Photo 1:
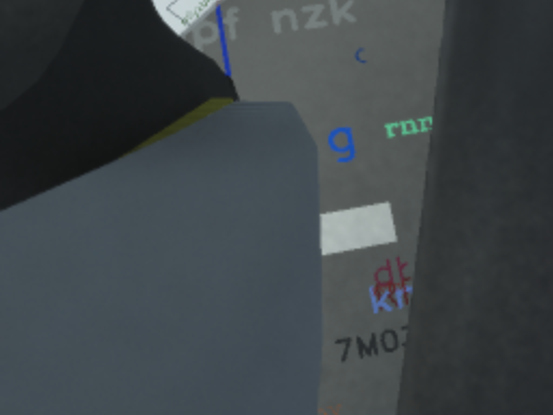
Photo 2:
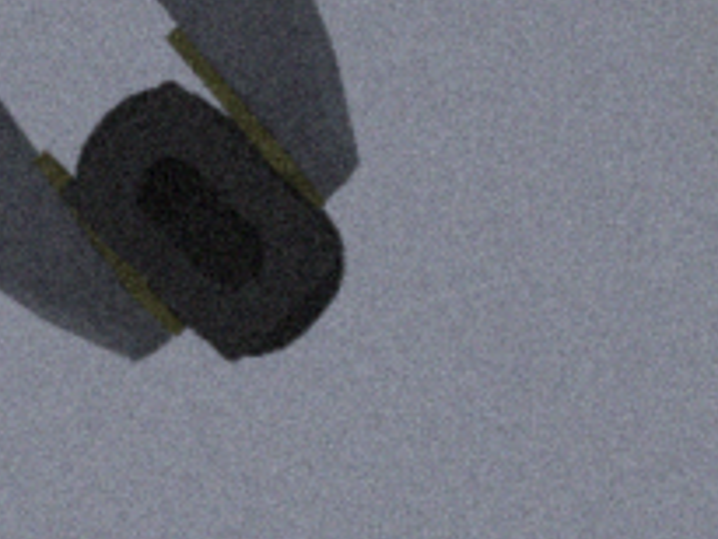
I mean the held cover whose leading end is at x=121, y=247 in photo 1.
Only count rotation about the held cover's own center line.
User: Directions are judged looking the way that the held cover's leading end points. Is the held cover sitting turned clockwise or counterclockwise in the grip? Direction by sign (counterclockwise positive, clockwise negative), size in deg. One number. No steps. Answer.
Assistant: -4.5

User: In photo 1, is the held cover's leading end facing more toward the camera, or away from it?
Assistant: away
